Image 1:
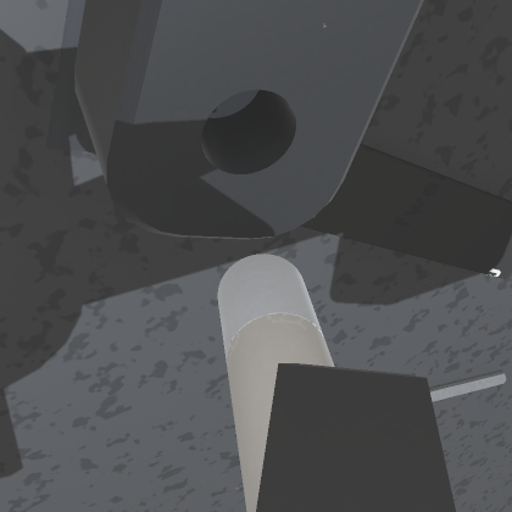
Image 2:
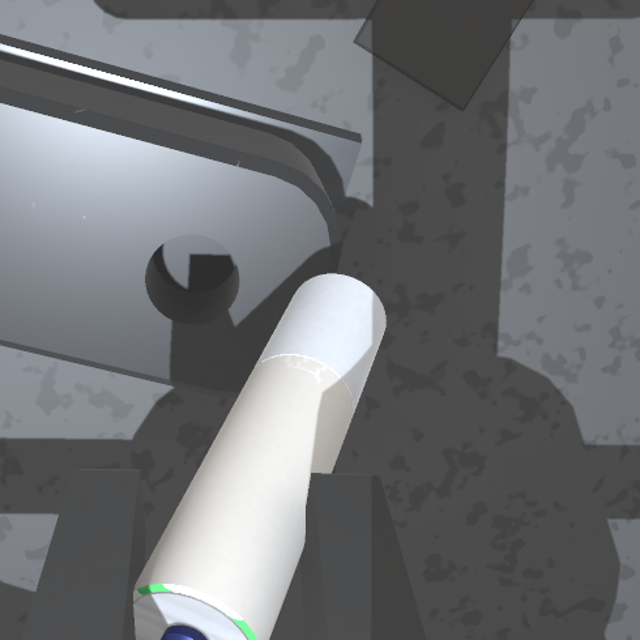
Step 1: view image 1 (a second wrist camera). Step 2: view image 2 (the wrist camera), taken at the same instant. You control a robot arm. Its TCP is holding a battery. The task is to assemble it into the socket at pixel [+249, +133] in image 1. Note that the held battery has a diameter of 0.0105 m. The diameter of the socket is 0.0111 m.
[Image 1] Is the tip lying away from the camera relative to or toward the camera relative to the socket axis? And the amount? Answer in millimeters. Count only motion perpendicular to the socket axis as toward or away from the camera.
away, 15 mm

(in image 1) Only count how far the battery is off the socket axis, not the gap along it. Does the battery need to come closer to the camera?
Yes.

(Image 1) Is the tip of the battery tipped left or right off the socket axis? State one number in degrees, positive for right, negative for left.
4

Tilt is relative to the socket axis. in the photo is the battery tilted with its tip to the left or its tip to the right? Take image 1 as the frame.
right

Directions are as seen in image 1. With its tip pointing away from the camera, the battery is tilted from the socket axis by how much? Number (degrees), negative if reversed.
23
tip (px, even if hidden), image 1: (261, 293)
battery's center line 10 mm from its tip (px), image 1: (271, 332)
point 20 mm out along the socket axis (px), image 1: (313, 251)
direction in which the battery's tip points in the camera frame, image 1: [-0.18, -0.47, 0.86]
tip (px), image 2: (338, 314)
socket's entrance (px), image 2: (192, 280)
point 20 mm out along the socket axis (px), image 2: (186, 346)
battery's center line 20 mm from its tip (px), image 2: (285, 429)
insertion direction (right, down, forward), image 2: [0.00, -0.42, 0.91]
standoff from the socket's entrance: 9 mm
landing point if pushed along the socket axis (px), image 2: (329, 286)
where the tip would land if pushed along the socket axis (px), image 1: (238, 242)
